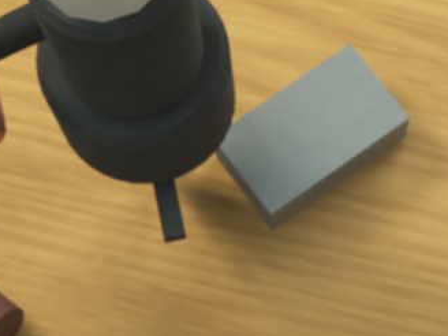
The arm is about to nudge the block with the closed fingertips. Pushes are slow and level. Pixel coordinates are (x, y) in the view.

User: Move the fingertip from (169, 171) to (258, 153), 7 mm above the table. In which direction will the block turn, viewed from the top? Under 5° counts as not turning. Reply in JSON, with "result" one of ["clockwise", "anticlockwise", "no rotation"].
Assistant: {"result": "no rotation"}
